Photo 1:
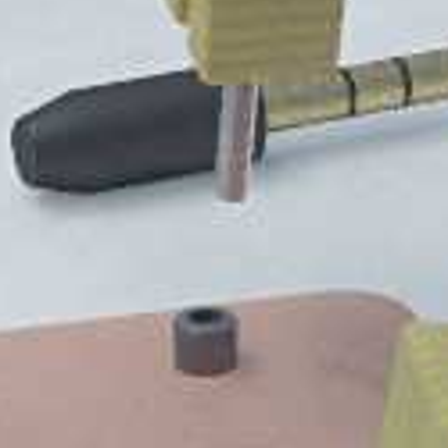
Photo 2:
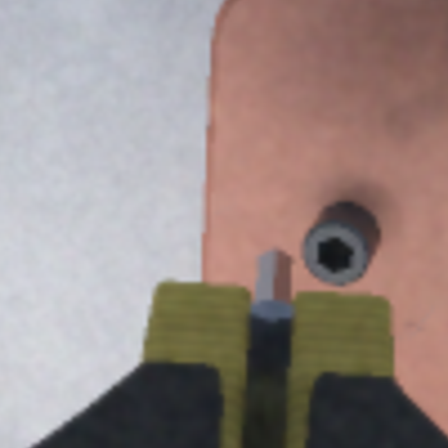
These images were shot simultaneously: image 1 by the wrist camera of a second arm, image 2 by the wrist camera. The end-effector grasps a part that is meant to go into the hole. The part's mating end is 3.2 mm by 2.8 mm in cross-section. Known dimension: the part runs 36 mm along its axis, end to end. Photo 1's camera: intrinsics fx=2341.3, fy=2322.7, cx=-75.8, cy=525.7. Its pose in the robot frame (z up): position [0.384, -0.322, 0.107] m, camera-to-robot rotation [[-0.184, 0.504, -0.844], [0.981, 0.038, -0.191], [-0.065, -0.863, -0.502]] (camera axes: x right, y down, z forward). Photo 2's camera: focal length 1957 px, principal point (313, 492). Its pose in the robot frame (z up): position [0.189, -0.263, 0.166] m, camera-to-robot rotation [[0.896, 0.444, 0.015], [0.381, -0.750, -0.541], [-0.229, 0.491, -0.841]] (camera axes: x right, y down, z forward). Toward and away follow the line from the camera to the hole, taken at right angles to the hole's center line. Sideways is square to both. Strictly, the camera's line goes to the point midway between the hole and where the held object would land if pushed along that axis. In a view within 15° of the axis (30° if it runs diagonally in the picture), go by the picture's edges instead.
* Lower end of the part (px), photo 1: (231, 195)
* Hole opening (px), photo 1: (205, 316)
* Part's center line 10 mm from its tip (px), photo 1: (239, 103)
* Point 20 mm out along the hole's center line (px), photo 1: (204, 115)
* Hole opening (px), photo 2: (334, 255)
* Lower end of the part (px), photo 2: (275, 264)
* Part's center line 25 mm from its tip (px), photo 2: (265, 408)
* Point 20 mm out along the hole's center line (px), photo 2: (278, 354)
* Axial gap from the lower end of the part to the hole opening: 10.7 mm
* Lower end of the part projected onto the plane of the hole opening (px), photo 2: (305, 215)
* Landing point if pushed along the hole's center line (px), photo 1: (231, 300)
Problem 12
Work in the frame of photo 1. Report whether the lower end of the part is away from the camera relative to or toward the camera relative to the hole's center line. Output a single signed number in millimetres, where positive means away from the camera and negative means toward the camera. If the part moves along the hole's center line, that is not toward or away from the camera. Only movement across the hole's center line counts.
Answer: +3.6
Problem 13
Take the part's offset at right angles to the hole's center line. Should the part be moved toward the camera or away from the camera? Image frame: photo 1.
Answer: toward the camera
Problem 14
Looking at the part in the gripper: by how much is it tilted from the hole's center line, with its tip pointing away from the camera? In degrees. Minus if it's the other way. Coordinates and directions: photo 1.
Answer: +12.1
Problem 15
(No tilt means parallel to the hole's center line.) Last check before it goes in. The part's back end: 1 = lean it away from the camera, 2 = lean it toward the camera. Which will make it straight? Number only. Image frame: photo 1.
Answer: 1
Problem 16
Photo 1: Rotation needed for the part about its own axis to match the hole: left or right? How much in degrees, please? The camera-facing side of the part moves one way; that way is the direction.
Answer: Can't tell exactly from this view: somewhere between 19.0° left and 10.0° right. I'd look again from closer, or from another side.
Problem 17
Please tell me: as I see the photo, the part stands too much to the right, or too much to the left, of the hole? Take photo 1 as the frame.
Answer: Too much to the right
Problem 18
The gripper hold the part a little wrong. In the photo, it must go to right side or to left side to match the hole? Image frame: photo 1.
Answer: Left side
